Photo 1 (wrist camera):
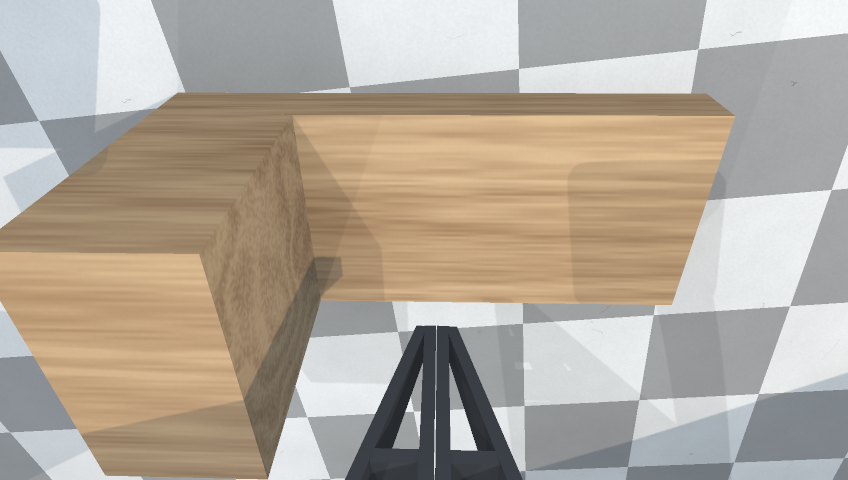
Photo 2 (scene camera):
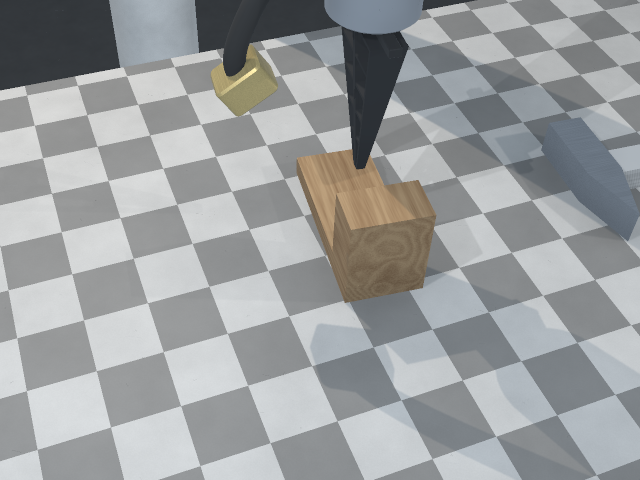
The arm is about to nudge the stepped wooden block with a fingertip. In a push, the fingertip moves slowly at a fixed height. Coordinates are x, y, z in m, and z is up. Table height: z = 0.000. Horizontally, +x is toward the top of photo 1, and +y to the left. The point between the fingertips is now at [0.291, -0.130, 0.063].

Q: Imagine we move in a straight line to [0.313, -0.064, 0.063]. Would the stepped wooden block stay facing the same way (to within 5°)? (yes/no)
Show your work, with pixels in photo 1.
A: The push goes from [436, 337] to [61, 239].
In photo 1, it goes mostly left.
The center of mass is at [340, 237]. Projected to the push's height, it's at [309, 341].
The push's line passes above the center of mass.
Pushing left, above the center of mass, turns it counterclockwise.
Answer: no

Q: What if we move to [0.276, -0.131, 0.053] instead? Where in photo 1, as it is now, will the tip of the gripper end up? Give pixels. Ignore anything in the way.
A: [439, 352]

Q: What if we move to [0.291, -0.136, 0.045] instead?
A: [465, 279]

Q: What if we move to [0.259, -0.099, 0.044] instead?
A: [318, 370]

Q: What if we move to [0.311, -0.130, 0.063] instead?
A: [437, 253]

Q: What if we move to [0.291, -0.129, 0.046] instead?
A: [432, 282]
